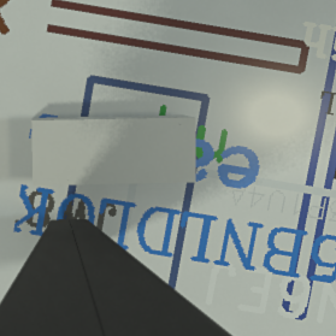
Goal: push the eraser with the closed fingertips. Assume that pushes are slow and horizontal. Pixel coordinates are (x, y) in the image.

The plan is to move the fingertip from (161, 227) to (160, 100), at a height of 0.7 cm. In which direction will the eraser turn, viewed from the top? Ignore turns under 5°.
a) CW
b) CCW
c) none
b
